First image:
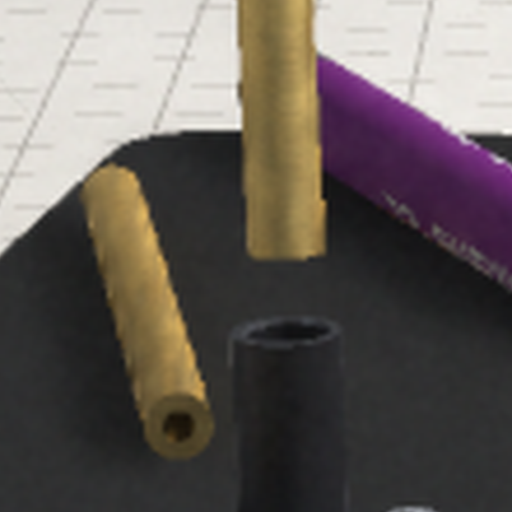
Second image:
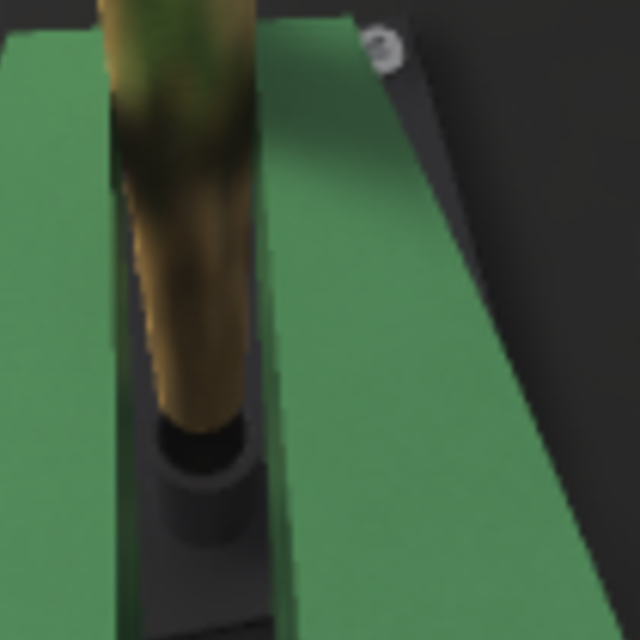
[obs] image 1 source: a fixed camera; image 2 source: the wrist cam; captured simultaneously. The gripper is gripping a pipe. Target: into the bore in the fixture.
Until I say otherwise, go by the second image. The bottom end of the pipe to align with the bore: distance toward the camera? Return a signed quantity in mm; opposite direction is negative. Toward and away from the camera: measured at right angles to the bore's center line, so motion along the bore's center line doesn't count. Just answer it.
1.7

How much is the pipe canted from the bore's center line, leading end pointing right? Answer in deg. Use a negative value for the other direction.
0

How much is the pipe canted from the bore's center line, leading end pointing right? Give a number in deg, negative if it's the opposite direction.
0

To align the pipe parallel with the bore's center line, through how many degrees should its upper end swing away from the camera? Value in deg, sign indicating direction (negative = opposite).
3
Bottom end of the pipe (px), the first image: [286, 251]
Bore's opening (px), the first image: [285, 331]
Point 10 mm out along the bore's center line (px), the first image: [282, 241]
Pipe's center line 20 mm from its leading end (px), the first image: [277, 68]
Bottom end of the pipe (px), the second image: [200, 389]
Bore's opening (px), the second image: [203, 431]
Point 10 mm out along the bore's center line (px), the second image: [202, 404]
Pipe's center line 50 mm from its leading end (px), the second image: [191, 224]
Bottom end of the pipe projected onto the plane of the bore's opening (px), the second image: [201, 415]
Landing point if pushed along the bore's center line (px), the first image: [289, 334]
